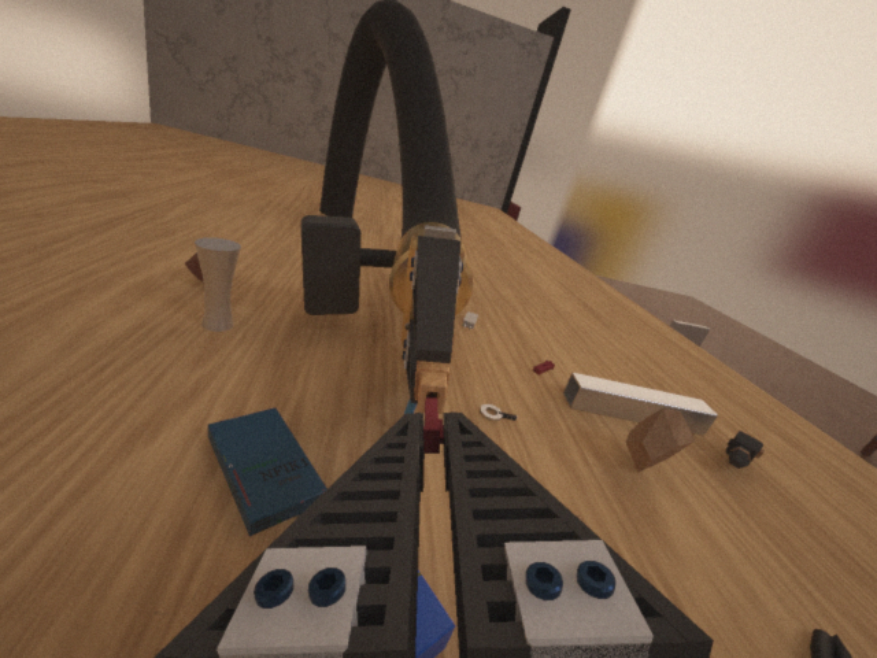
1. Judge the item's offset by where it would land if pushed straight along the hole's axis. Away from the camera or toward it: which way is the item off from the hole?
toward
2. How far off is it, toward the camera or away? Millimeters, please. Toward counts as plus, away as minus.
+2.3 mm
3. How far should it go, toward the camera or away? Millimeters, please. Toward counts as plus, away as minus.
-2.3 mm
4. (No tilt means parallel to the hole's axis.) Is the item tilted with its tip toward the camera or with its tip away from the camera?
It's tilted 7° with its tip away from the camera.
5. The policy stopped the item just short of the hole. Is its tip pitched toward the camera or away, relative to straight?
Its tip is pitched away from the camera.
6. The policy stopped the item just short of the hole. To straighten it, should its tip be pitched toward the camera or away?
Its tip should be pitched toward the camera.
